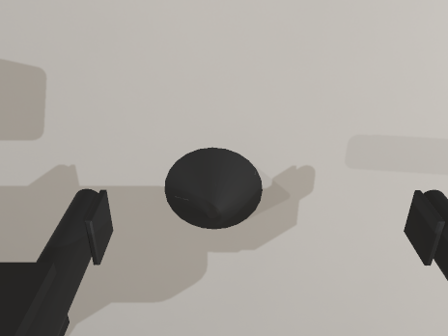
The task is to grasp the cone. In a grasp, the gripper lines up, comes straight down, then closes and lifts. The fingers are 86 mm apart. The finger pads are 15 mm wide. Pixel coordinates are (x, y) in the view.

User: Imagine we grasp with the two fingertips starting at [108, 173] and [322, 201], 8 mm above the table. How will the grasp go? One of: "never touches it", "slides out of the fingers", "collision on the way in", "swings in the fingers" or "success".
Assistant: slides out of the fingers
